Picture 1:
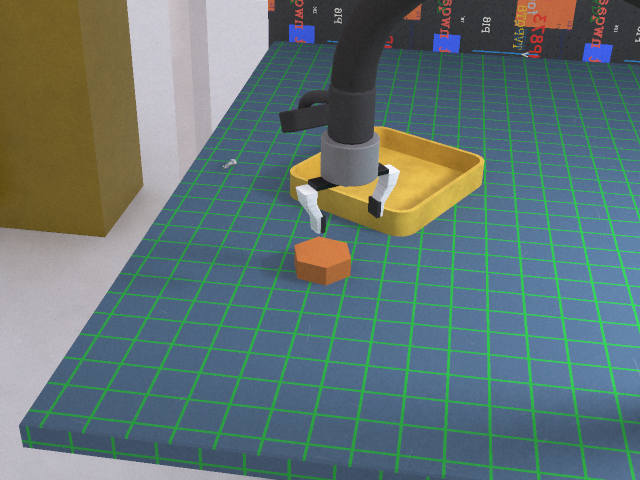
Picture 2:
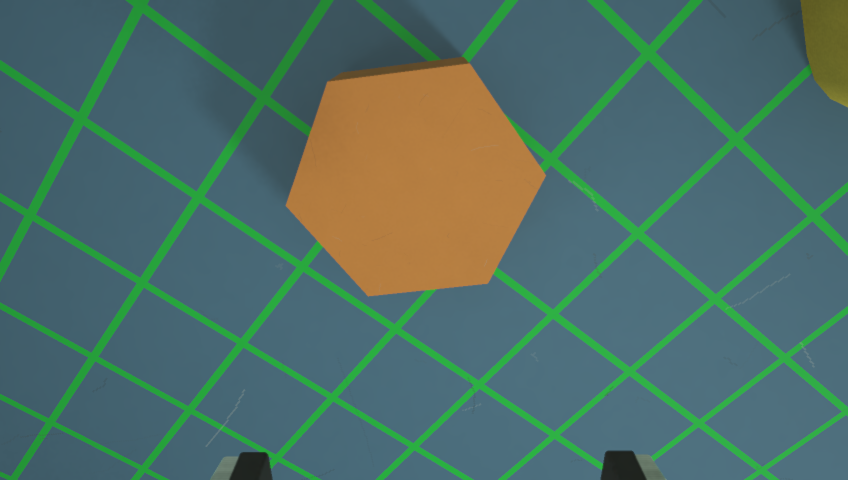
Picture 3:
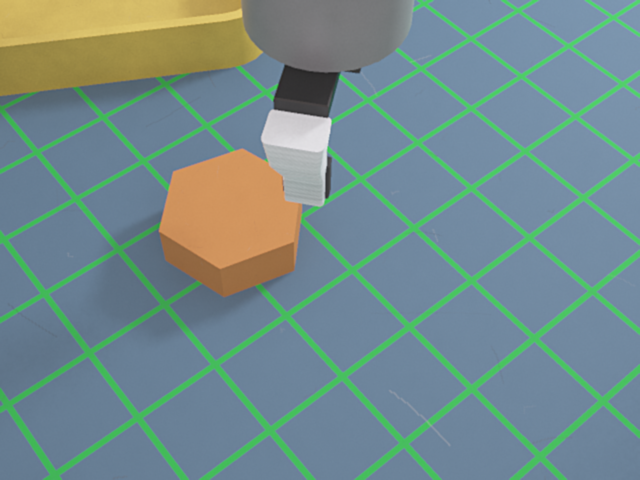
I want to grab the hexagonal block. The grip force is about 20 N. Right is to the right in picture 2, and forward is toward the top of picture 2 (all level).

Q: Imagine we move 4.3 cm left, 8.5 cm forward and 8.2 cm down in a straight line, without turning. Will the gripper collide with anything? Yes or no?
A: Yes
